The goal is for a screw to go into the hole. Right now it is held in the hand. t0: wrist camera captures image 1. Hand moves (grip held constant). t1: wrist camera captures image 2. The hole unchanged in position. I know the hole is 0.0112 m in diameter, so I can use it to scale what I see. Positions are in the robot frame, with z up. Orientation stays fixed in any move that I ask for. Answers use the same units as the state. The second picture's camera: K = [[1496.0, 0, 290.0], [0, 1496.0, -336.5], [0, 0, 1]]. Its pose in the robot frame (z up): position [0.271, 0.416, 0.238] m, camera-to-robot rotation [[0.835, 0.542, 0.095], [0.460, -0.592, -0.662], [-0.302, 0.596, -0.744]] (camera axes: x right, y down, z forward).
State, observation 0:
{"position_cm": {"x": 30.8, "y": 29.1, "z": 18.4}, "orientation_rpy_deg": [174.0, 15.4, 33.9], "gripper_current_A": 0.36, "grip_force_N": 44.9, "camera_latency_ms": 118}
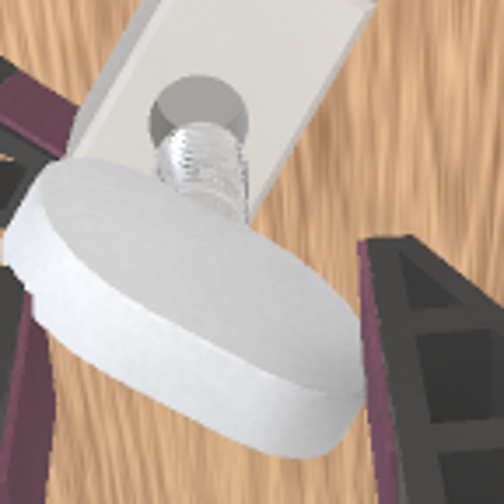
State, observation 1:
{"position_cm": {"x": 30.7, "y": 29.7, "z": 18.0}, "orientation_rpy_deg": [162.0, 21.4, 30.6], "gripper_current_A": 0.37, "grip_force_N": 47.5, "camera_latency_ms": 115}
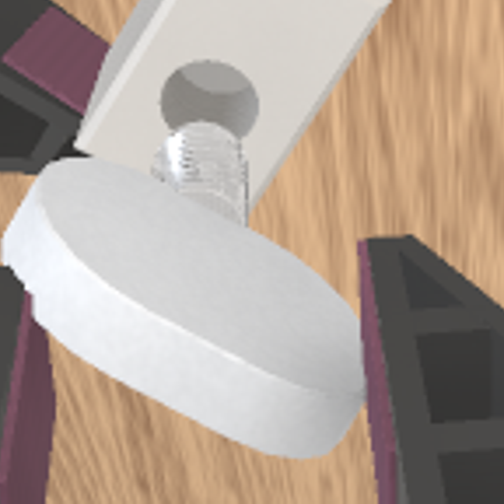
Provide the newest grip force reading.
47.5 N

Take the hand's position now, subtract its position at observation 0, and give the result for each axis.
{"x": -0.1, "y": 0.6, "z": -0.4}
